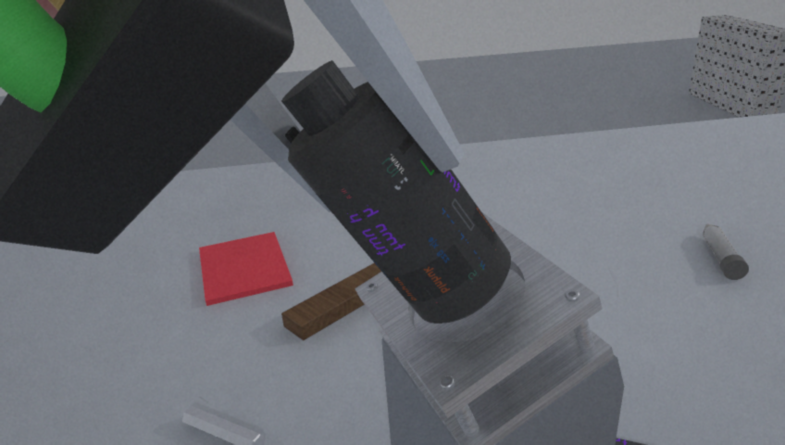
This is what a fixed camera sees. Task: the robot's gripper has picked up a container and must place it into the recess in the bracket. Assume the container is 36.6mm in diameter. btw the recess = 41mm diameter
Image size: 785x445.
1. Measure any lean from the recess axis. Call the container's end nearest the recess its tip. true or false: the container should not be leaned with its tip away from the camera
false
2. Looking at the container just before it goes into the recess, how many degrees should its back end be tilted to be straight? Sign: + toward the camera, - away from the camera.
+9°
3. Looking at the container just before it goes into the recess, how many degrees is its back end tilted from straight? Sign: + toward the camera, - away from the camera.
-9°
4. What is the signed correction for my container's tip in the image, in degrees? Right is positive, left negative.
-13°
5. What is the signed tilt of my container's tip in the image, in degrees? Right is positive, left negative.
13°
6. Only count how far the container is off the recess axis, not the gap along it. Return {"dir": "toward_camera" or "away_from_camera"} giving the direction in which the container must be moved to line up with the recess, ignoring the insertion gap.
{"dir": "away_from_camera"}
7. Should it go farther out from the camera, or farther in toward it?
Farther out from the camera, 0.8 mm.
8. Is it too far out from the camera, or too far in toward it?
Too far in toward the camera, 0.8 mm.
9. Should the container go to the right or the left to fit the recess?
It should go to the left.
